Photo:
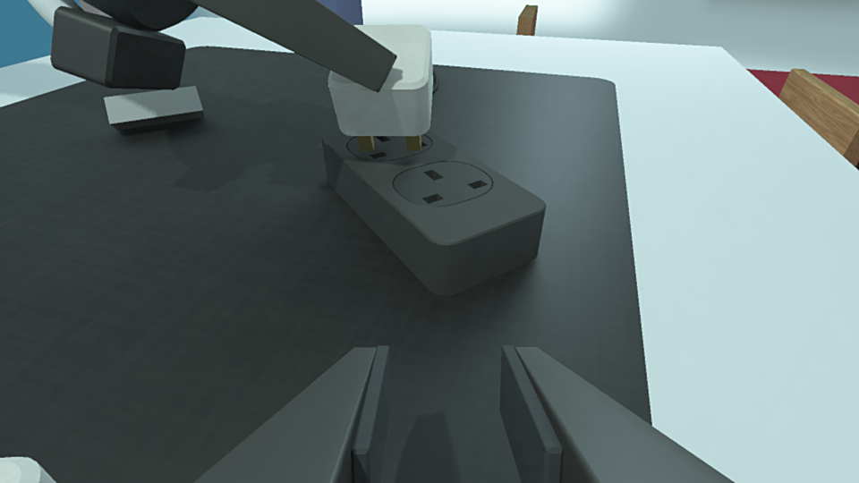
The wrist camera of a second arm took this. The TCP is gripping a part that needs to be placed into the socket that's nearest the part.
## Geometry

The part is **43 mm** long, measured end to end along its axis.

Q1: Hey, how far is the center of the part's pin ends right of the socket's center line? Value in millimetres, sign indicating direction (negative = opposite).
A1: 1.6

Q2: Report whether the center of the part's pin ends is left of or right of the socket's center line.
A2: right

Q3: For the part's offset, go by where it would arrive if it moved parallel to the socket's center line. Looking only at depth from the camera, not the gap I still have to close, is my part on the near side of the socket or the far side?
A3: It's on the near side.

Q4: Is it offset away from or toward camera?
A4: Toward

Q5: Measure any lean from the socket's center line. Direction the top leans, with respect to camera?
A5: Toward the camera.

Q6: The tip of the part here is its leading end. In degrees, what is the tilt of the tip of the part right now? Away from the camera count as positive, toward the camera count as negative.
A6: +20°

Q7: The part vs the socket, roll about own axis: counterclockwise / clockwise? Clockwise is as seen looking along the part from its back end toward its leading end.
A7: clockwise

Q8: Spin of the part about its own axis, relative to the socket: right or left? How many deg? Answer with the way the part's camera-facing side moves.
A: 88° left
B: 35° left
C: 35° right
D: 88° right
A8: B

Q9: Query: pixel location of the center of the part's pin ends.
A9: (392, 134)

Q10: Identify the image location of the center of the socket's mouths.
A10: (389, 143)

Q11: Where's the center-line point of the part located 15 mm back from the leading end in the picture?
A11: (389, 109)

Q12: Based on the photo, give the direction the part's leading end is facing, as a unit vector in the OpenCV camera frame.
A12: [0.04, 0.56, 0.83]

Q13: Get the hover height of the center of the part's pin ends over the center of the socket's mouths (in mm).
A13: 5.8

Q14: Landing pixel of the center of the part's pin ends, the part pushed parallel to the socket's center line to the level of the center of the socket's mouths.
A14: (393, 146)

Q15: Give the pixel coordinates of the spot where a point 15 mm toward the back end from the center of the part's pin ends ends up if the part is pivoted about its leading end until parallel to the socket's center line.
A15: (391, 103)
